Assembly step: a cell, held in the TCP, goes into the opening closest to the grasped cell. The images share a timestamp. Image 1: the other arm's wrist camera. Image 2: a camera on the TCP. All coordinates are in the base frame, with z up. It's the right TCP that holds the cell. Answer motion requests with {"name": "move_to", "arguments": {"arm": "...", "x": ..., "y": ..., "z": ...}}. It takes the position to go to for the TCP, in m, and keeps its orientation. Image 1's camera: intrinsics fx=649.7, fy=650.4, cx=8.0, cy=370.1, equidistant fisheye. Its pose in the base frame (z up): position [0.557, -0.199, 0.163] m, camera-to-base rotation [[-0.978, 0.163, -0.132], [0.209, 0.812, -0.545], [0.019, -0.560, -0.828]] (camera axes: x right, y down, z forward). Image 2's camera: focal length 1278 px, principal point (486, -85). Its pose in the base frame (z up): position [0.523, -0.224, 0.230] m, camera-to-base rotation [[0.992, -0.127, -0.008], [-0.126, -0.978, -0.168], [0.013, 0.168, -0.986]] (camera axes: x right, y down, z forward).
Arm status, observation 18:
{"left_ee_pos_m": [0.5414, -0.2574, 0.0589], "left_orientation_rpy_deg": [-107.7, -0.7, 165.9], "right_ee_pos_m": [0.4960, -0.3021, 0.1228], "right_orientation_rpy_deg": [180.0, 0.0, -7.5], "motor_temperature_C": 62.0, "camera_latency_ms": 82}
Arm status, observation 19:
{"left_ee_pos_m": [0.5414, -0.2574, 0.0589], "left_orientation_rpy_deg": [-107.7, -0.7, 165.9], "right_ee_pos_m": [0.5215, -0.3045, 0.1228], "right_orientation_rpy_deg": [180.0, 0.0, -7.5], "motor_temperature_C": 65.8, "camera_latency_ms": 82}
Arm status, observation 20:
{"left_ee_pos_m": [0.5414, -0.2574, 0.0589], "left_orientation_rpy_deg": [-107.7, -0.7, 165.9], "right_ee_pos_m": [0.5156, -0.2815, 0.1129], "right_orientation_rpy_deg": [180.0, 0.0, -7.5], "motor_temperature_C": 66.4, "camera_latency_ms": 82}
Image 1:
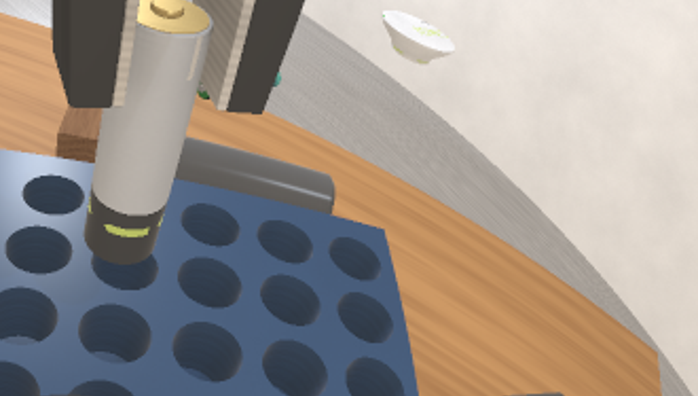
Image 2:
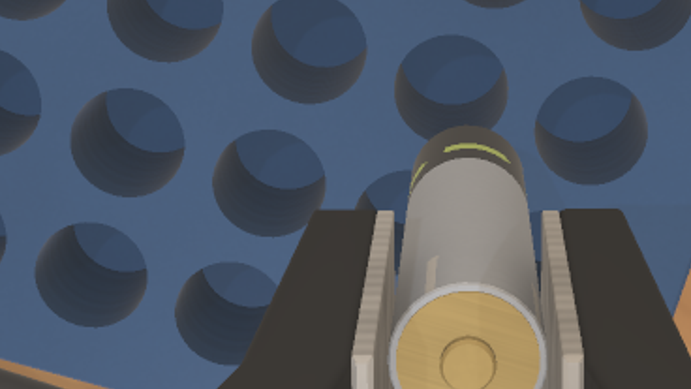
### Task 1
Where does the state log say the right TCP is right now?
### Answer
[0.5156, -0.2815, 0.1129]

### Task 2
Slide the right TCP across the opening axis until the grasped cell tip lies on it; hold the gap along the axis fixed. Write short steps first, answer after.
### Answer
Now at [0.5156, -0.2815, 0.1129]
Move by [-0.0020, 0.0038, 0.0000]
x: 0.5156 - 0.0020 = 0.5136
y: -0.2815 + 0.0038 = -0.2777
z: 0.1129 + 0.0000 = 0.1129
=> {"name": "move_to", "arguments": {"arm": "right", "x": 0.5136, "y": -0.2777, "z": 0.1129}}
